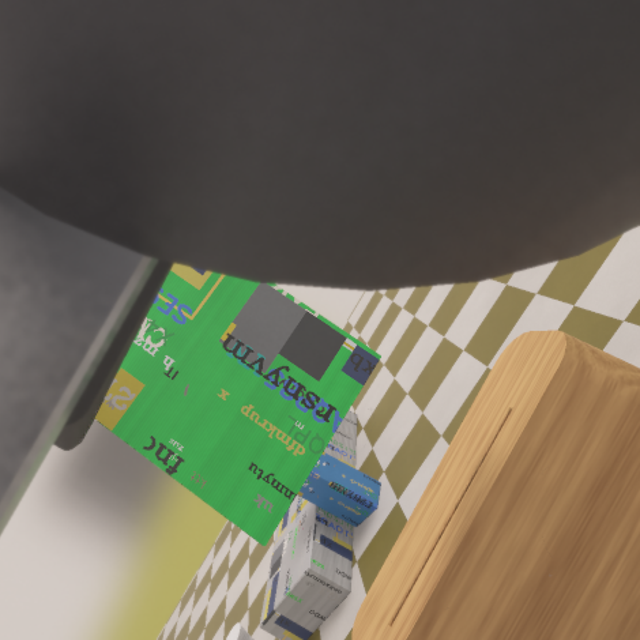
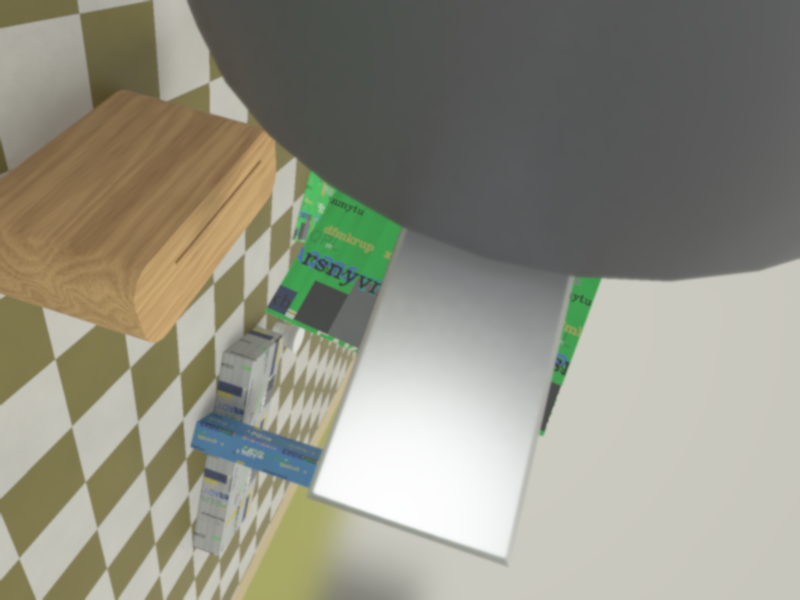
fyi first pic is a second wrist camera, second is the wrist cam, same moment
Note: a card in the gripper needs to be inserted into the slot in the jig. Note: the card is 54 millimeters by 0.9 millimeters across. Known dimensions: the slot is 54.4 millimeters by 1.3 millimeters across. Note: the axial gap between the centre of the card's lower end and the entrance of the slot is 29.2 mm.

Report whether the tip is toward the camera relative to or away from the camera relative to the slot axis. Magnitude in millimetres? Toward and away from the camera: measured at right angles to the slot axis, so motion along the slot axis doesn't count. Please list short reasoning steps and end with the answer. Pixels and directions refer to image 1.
Image 1: tip at [326, 447], slot at [449, 518]
Image 2: tip at [308, 237], slot at [222, 206]
Let g be the gap along the axis, d the offset away from image 1's camera, and s the offset downward in image 1
s ≈ -1.0 mm
In image 1 it looks 27.4 mm out along the axis: 0.92 g + 0.38 d = 27.4
In image 2 it looks 1.5 mm across the axis (down is positive): 0.69 d - 0.73 s = 1.5
Solving: g = 29.3 mm, d = 1.1 mm
=> 1.1 mm away
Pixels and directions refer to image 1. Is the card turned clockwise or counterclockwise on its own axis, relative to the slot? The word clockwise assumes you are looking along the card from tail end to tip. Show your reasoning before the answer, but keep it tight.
Across its tip, its midline runs from [268, 541] to [378, 361]
Matched to the slot, that would run from [258, 536] to [394, 355]
So it's rolled about 21° counterclockwise
=> Counterclockwise
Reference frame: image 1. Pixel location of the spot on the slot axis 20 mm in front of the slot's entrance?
[363, 471]
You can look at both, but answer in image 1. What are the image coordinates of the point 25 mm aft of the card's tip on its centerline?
[233, 381]
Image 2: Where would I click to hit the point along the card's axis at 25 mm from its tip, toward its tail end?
[381, 267]
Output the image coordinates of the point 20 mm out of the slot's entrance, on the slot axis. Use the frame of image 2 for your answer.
[282, 224]
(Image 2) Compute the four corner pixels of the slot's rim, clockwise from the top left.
[259, 160], [259, 163], [178, 262], [177, 259]
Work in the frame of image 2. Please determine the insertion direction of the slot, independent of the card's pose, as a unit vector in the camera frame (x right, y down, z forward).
[-0.95, -0.29, 0.10]
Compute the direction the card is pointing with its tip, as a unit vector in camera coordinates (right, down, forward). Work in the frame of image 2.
[-0.90, -0.38, 0.19]
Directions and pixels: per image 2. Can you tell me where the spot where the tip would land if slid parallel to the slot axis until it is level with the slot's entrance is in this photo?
[221, 211]
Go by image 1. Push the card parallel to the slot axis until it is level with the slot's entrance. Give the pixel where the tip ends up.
[449, 512]
